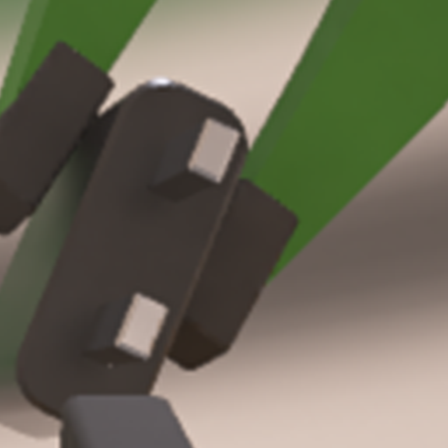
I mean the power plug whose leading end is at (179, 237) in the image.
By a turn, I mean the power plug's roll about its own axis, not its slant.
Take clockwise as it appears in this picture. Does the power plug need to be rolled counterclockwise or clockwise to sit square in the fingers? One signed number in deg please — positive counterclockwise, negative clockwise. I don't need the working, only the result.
-12
